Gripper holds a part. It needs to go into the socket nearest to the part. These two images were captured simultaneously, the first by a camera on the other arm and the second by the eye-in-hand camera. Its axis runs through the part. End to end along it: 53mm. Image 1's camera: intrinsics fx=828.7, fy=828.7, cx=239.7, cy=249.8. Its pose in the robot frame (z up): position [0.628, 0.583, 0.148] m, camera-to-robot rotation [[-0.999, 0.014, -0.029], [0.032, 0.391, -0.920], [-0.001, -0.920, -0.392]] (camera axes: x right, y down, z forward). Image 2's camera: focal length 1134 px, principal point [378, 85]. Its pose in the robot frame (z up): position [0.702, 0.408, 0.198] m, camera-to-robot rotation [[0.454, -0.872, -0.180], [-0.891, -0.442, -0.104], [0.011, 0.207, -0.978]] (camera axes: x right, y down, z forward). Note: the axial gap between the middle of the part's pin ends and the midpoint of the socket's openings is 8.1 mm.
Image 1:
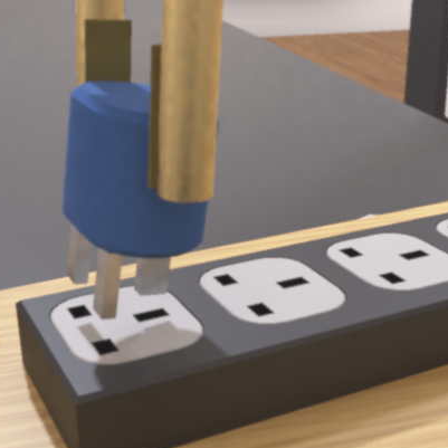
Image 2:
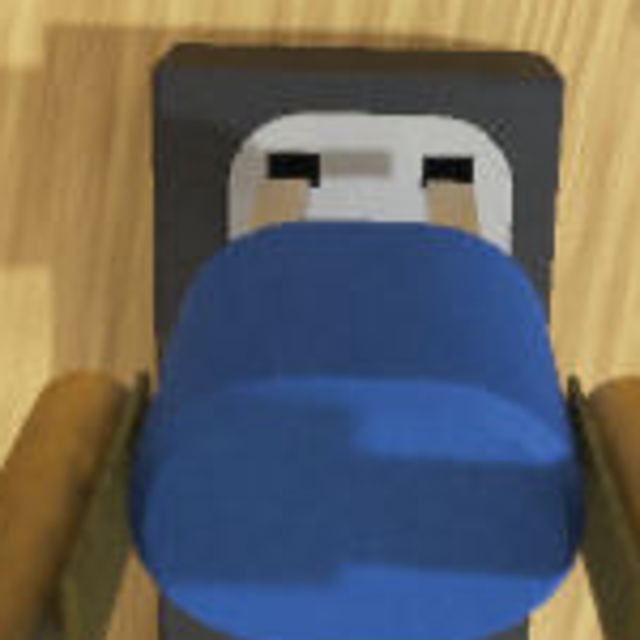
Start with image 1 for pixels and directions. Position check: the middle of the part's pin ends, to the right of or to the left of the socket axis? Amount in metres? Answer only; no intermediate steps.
0.000 m
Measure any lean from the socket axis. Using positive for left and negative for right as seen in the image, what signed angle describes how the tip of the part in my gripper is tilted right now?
9°
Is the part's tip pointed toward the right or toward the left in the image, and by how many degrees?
Toward the left, 9°
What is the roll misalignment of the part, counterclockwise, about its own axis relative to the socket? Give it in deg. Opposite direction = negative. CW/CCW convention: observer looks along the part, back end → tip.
1
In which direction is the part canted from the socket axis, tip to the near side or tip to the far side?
Near side
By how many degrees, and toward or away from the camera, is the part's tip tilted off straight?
2 degrees, toward the camera.
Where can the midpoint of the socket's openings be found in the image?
[125, 320]
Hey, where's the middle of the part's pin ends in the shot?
[124, 294]
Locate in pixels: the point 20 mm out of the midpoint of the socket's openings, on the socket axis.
[121, 253]
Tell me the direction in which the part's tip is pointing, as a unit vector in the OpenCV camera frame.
[-0.14, 0.93, 0.33]
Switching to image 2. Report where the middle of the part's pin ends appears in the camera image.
[366, 254]
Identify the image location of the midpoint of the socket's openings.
[369, 235]
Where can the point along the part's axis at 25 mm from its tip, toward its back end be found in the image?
[362, 360]
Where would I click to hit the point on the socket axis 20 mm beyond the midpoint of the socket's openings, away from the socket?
[369, 287]
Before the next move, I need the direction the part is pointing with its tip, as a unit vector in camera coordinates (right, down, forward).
[0.01, -0.36, 0.93]
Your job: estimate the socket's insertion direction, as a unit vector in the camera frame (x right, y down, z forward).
[-0.01, -0.21, 0.98]
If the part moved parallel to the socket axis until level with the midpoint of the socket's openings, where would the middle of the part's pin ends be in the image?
[366, 234]
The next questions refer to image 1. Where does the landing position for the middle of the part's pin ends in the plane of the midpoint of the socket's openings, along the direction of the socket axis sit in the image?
[125, 321]
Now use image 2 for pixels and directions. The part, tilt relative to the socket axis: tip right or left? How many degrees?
Right, 1 degree
